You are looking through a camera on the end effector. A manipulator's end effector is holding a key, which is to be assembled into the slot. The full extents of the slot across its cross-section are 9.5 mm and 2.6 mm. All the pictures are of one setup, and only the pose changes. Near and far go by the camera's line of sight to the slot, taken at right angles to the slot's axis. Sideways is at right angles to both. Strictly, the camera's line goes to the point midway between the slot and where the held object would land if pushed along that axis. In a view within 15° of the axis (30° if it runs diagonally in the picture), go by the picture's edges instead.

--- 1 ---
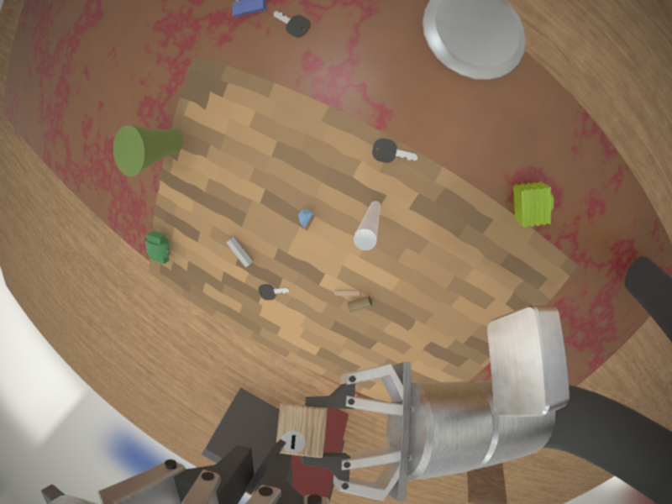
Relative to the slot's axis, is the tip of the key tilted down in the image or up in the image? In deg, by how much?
Up, 5 deg
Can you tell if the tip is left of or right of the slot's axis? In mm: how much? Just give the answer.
Left, 2.9 mm
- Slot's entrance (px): x=293, y=442
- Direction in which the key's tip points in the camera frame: [0.00, 0.41, 0.91]

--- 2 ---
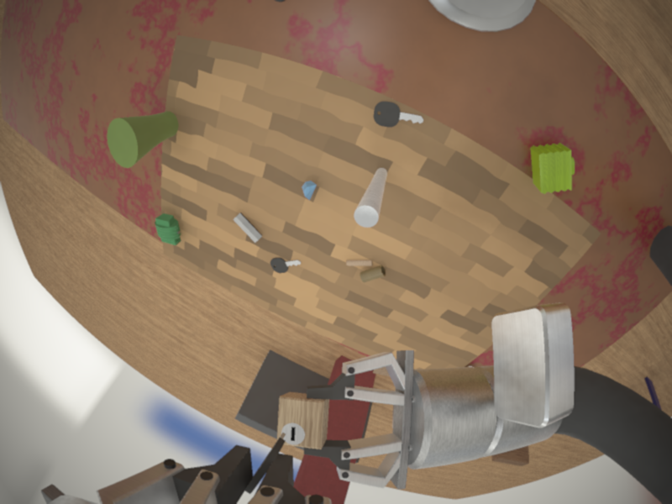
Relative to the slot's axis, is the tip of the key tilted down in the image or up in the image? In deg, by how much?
Up, 5 deg
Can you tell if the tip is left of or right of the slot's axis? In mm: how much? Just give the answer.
Right, 0.6 mm
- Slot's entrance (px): x=293, y=434
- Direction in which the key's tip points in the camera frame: [0.01, 0.27, 0.96]

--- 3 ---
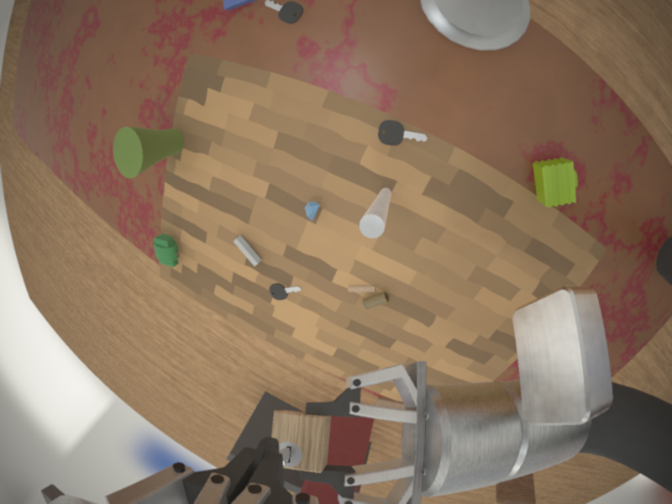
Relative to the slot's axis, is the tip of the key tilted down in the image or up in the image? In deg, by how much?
0 deg
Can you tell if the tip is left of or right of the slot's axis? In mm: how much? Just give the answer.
0.0 mm
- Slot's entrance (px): x=288, y=454
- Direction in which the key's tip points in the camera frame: [0.09, 0.49, 0.87]

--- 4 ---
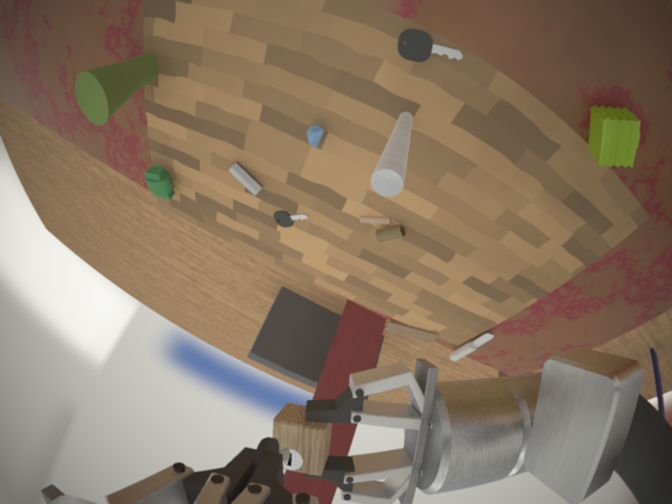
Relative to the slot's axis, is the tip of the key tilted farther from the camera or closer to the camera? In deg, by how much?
Farther, 21 deg
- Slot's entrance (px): x=289, y=459
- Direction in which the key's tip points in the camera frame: [0.09, 0.49, 0.87]

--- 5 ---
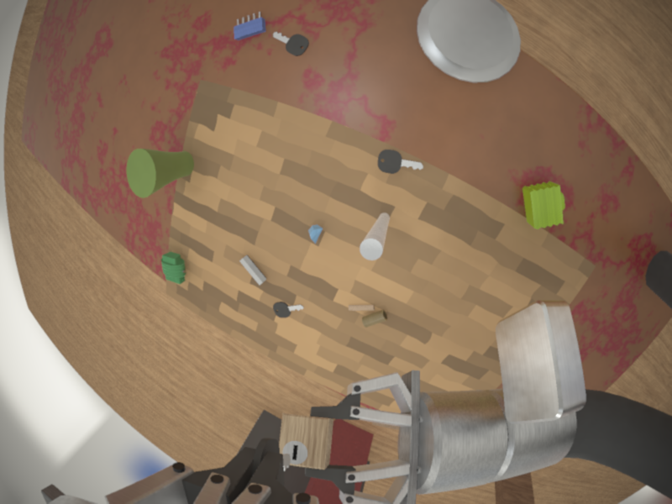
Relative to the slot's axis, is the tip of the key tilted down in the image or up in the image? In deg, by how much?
Down, 1 deg
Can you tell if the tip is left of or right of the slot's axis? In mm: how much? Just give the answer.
Right, 0.4 mm
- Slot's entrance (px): x=295, y=452
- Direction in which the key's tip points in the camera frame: [0.09, 0.57, 0.82]

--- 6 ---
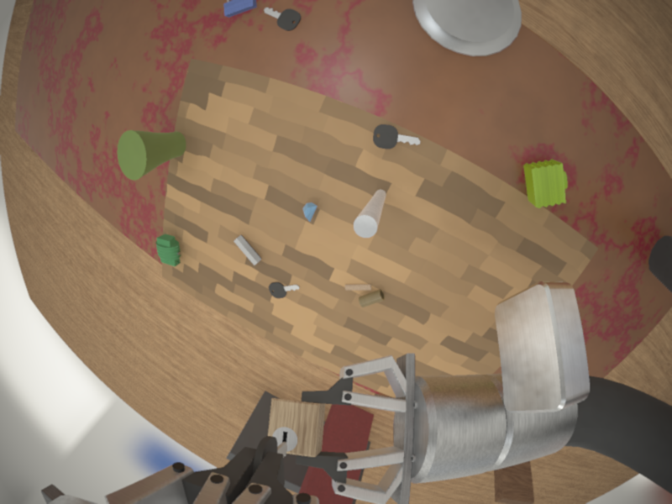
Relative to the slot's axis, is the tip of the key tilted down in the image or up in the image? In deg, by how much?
Up, 5 deg
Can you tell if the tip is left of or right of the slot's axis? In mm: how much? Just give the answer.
Right, 3.2 mm
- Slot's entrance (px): x=284, y=439
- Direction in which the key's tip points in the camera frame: [0.05, 0.42, 0.91]
